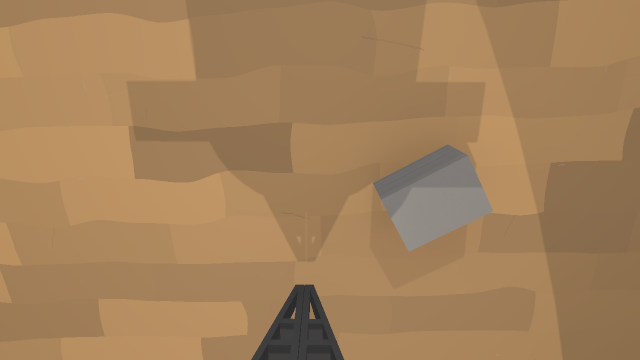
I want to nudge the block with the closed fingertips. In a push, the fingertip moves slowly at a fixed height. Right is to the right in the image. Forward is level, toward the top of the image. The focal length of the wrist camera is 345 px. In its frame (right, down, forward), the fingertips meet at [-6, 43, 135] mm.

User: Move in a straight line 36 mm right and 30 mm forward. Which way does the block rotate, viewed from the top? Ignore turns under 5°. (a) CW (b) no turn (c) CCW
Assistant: b
